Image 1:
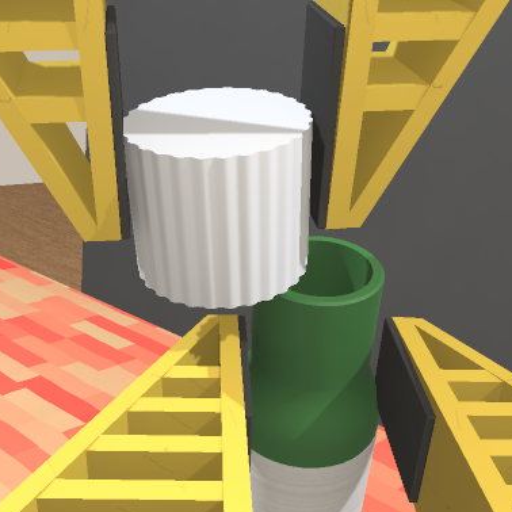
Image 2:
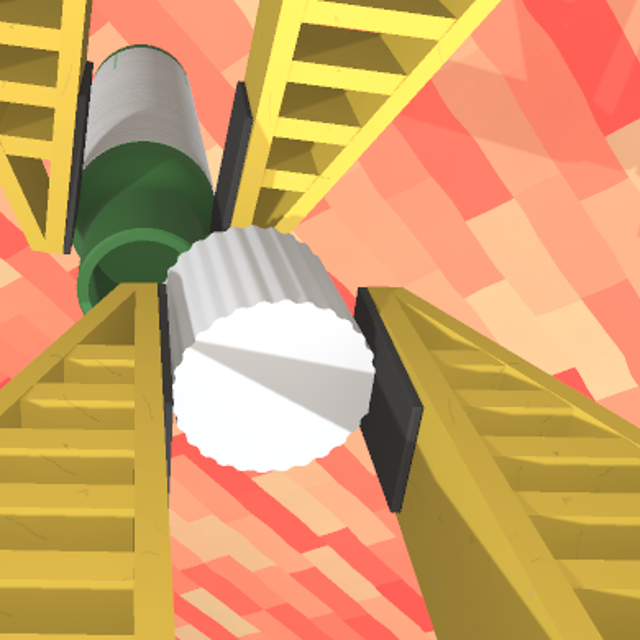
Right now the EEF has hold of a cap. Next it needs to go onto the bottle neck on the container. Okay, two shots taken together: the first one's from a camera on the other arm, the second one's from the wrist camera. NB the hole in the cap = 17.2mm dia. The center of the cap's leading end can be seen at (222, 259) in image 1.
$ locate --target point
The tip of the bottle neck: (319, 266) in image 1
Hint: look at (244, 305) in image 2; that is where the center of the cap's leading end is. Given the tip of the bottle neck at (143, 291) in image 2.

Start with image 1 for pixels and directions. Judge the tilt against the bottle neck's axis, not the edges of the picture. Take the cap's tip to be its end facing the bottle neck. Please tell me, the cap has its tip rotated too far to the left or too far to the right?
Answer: Too far to the right.

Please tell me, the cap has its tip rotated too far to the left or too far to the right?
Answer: Too far to the right.

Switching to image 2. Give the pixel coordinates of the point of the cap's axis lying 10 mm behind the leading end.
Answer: (259, 349)

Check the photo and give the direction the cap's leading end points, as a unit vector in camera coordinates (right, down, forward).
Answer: [-0.04, -0.45, 0.89]

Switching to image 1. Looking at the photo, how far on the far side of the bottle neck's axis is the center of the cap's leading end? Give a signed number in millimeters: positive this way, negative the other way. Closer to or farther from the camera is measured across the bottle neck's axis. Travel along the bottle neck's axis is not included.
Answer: -1.3

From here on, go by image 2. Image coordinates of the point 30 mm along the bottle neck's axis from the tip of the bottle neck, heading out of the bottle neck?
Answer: (146, 447)

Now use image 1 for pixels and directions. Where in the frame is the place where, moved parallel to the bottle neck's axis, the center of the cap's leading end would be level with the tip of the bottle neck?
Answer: (222, 267)

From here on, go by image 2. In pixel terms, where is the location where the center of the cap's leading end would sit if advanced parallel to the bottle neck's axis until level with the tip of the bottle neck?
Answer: (243, 301)

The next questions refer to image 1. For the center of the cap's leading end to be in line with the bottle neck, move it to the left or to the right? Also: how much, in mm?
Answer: 12.0 mm right

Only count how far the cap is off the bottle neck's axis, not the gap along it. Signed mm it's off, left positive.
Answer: 12.0 mm

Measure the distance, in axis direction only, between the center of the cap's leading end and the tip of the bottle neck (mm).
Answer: 1.0

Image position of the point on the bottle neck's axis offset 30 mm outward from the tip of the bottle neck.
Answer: (347, 11)

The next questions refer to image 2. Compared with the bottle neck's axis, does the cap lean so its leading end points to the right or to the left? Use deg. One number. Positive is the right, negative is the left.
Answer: -3

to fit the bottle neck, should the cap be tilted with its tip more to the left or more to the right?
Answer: right
